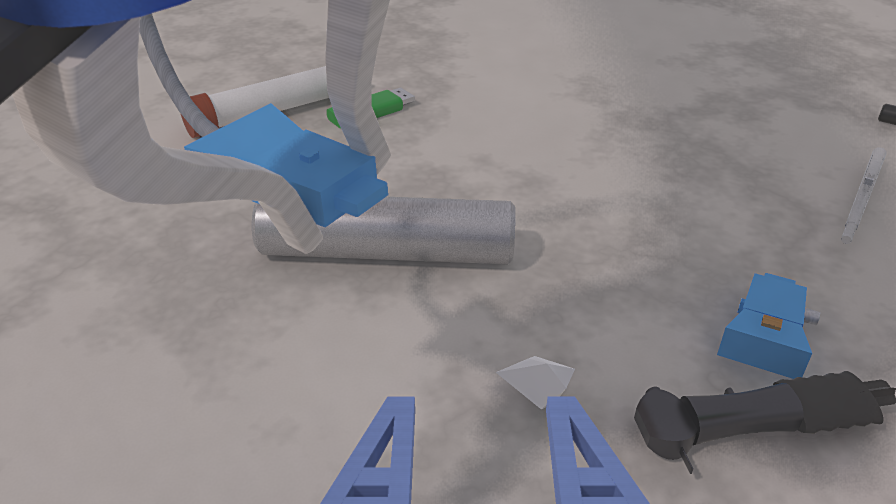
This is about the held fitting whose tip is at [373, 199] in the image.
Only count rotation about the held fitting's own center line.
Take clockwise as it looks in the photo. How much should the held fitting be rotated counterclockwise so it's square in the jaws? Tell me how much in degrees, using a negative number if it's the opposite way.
+22
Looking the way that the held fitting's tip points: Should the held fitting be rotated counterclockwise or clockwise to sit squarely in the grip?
clockwise
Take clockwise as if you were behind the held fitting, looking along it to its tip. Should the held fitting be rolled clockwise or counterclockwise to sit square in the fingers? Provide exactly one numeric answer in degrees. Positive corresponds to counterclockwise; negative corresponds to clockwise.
-22
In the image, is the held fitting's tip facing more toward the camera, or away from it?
toward
